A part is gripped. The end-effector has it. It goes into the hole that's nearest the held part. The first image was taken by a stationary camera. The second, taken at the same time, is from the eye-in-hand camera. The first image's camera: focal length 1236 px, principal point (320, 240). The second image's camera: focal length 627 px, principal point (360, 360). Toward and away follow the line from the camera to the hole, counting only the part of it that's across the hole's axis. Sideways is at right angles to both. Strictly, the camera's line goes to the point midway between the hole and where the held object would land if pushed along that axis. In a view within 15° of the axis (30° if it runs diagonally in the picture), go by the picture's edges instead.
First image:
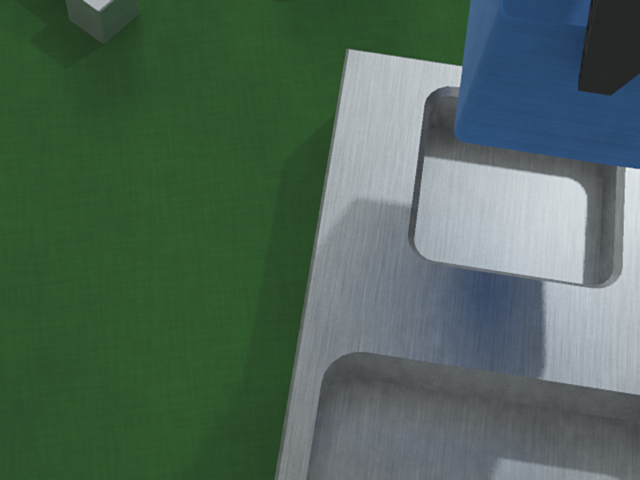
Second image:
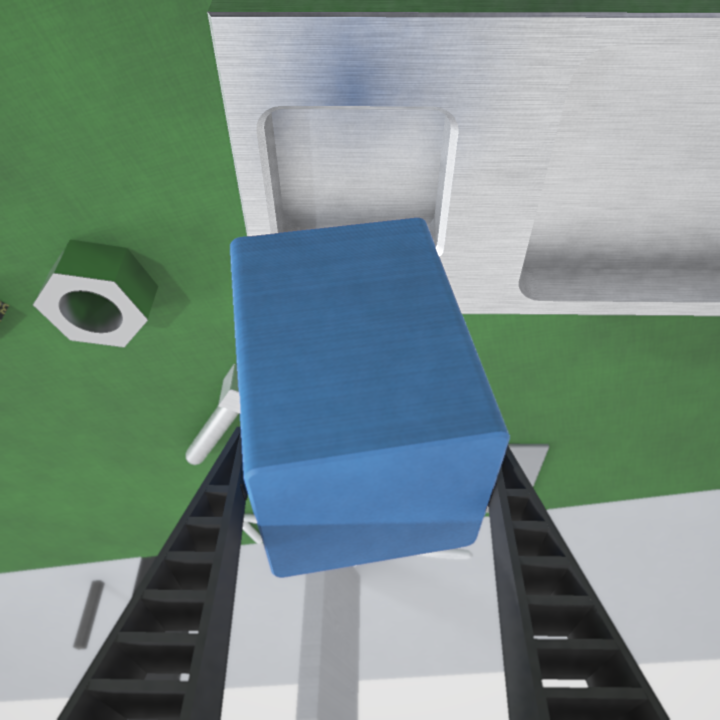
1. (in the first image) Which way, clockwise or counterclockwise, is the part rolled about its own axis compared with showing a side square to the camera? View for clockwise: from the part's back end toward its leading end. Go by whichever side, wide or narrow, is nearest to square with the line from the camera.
counterclockwise
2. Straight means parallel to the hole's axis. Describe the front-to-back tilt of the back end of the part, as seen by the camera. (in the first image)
Leaning toward the camera
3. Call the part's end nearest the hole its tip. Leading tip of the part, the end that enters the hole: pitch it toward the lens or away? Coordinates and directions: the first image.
Toward the lens
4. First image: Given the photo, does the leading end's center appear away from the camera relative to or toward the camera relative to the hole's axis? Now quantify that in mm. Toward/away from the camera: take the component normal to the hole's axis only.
5.5 mm away
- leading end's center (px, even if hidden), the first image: (559, 67)
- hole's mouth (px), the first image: (520, 183)
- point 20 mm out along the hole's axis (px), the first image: (535, 143)
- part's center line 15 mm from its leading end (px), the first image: (574, 39)
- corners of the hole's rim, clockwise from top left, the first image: (433, 89), (620, 117), (614, 285), (413, 253)
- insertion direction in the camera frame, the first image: [-0.06, 0.47, 0.88]
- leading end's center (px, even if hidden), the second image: (333, 297)
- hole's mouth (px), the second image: (357, 194)
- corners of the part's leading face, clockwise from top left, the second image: (231, 238), (424, 217), (412, 344), (257, 365)
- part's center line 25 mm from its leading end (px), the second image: (348, 370)
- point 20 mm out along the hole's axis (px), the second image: (356, 235)
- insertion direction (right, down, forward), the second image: [0.02, -0.77, 0.64]
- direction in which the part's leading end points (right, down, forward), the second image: [-0.17, -0.75, 0.64]
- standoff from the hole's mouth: 45.8 mm
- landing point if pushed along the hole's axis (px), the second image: (339, 194)
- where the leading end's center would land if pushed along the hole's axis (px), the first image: (522, 165)
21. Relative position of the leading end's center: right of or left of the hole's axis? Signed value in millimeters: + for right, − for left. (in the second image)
-5.6
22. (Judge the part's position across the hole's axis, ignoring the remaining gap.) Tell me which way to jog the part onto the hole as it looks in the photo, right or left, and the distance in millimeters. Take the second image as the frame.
Right, 5.6 millimeters
